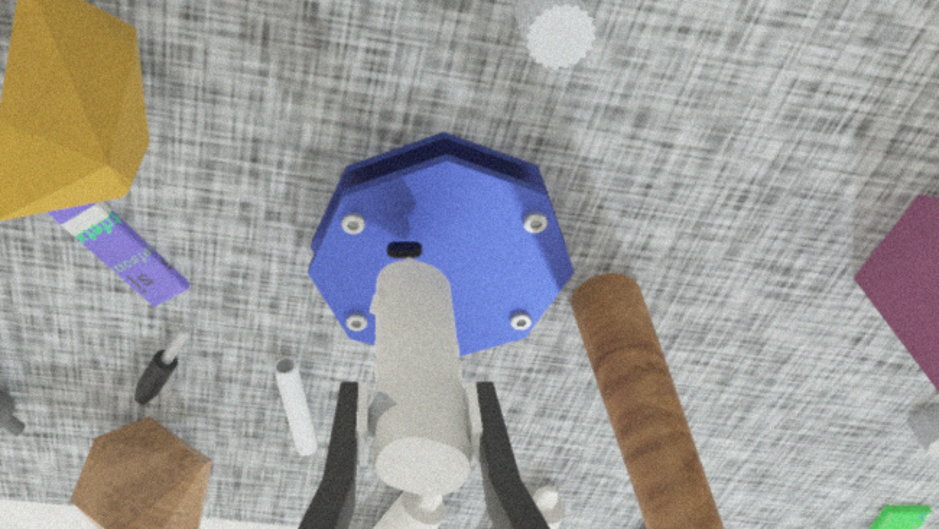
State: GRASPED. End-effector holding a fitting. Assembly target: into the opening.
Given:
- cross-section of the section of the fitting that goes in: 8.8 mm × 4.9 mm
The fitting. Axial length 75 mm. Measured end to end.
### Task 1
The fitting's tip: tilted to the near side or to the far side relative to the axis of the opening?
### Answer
far side

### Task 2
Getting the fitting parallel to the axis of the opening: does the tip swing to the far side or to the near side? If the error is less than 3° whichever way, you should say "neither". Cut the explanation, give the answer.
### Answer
near side

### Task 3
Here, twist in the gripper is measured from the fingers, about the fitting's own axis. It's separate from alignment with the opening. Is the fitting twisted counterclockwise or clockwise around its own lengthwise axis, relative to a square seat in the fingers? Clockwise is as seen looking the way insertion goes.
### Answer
clockwise

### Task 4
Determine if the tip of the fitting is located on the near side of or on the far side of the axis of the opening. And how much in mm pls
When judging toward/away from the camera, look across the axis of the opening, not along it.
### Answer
0 mm

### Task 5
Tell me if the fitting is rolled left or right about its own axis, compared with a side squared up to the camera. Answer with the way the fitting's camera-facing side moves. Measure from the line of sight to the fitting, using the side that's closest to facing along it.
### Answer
right

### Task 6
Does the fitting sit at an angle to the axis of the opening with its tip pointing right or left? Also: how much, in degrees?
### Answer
0°

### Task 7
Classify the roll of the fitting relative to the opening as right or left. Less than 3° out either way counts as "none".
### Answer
right

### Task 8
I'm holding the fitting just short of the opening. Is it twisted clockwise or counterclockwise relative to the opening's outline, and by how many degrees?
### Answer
Clockwise, 22 degrees.
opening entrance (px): (404, 249)
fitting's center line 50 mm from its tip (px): (418, 382)
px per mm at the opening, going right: 3.4
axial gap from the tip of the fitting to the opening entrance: 6 mm
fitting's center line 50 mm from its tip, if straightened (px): (419, 402)
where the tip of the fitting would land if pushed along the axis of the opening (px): (411, 249)
